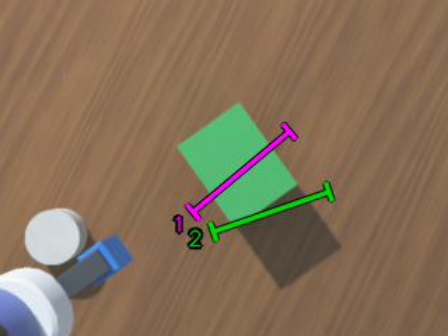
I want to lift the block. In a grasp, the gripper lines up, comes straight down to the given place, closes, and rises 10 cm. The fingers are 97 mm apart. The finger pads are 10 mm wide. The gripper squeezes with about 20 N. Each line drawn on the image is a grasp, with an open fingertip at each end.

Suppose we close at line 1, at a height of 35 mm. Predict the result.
It's held firmly, and lifts cleanly.
